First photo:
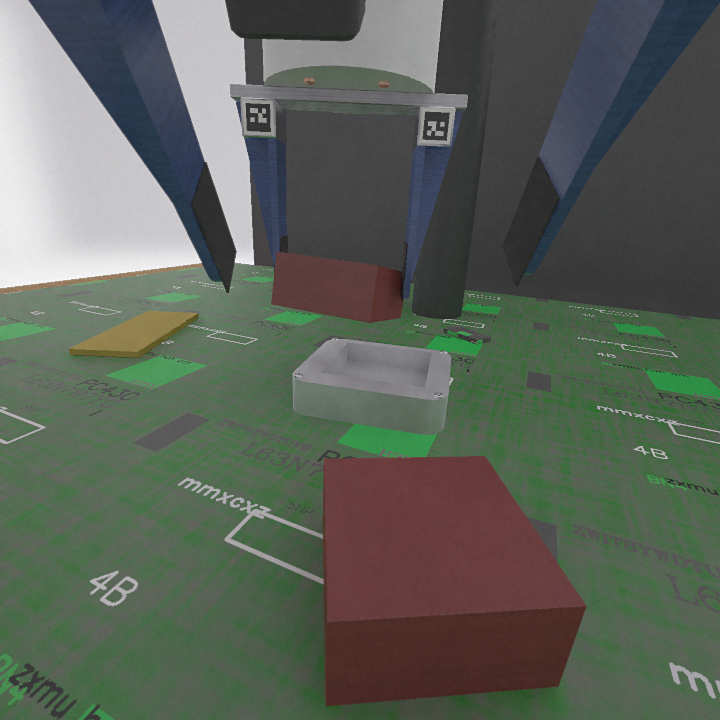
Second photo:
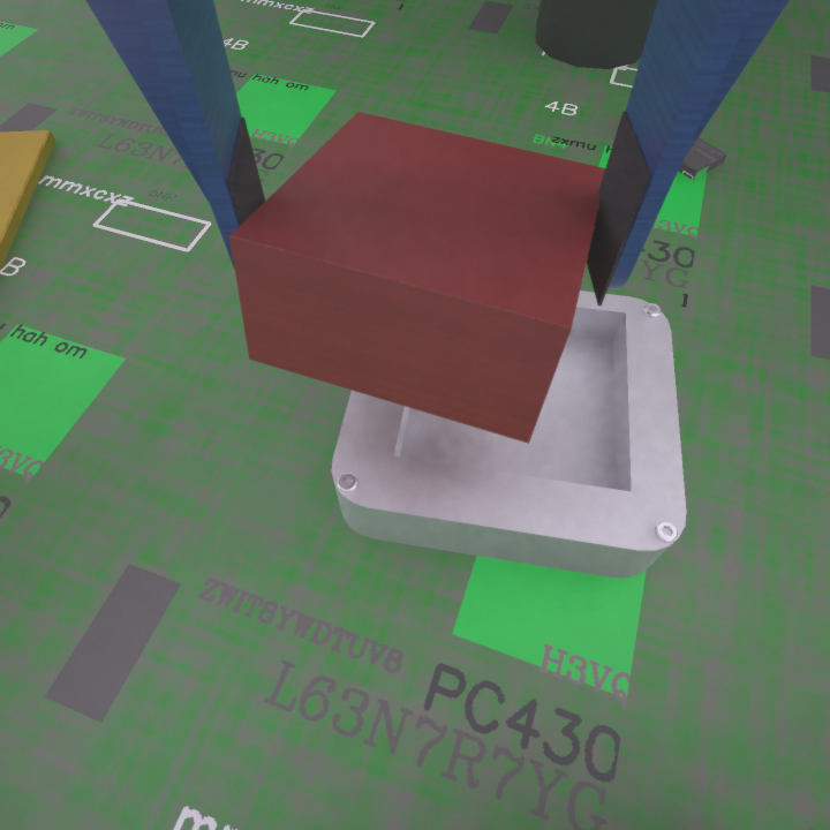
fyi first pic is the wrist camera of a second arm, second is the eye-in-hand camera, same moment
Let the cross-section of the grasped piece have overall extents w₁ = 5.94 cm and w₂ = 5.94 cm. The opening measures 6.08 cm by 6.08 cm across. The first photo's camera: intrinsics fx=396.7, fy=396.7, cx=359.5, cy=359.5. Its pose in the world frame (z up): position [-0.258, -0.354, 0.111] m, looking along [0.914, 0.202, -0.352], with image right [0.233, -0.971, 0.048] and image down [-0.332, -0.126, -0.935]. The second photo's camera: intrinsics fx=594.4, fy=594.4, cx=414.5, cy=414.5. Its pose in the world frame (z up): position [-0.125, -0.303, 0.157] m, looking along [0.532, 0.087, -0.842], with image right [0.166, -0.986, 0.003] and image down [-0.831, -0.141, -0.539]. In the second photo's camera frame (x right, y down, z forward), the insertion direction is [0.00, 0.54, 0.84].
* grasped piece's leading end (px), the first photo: (340, 311)
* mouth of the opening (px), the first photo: (381, 361)
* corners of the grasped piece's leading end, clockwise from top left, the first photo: (271, 304), (319, 303), (400, 318), (369, 323)
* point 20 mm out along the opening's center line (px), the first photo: (383, 332)
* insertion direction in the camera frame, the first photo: [-0.05, 0.93, 0.35]
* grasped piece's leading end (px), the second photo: (427, 314)
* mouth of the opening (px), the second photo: (519, 378)
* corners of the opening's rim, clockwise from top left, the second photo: (429, 288), (625, 312), (631, 491), (393, 456)
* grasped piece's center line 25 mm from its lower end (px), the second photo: (440, 216)
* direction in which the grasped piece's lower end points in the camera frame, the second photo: [-0.09, 0.66, 0.74]
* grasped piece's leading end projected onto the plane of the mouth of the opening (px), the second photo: (425, 393)
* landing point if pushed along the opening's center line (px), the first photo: (339, 361)
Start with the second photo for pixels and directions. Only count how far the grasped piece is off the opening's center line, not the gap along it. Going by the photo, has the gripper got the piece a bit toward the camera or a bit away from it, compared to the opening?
A bit toward the camera, 9.5 mm.
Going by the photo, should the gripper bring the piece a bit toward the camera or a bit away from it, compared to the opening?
A bit away from the camera, 9.5 mm.
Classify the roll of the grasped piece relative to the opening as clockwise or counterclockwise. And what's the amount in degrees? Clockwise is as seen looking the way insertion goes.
clockwise, 8.8°
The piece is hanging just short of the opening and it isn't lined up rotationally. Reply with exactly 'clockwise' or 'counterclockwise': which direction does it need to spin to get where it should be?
counterclockwise
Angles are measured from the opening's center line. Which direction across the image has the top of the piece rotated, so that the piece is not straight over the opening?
Right
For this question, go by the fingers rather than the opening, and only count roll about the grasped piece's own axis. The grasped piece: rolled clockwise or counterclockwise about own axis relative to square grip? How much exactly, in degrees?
clockwise, 19.8°
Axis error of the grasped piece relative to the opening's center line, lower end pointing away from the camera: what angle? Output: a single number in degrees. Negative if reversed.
-9.8
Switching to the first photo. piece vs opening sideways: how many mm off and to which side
26.9 mm, left
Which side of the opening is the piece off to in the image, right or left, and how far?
Left, 26.9 mm
